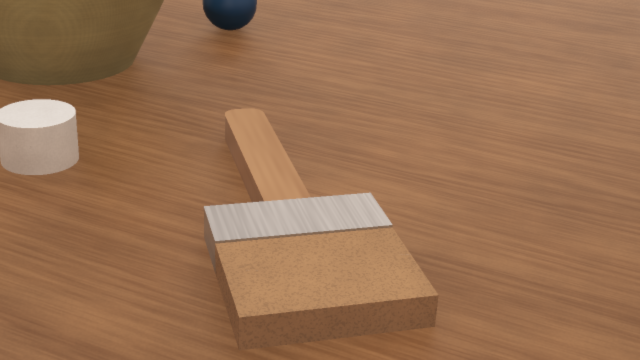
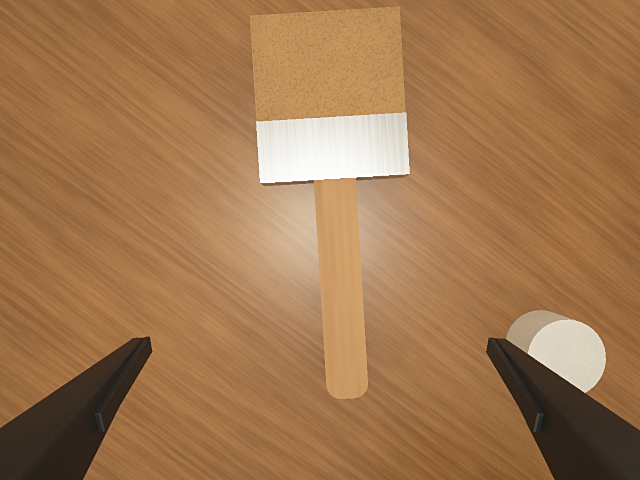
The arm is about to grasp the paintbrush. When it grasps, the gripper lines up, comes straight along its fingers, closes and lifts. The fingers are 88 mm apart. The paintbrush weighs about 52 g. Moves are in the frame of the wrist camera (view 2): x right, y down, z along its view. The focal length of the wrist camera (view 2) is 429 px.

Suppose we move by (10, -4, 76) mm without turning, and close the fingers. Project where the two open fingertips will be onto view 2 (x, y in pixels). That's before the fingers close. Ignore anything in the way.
(242, 293) and (442, 294)

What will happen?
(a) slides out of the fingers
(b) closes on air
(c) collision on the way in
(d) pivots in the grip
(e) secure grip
e

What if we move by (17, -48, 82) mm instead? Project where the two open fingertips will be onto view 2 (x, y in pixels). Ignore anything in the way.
(260, 193) and (454, 193)

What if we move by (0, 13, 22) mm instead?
(178, 370) and (459, 370)

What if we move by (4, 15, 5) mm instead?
(174, 394) and (494, 395)

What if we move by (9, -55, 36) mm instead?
(218, 159) and (473, 159)
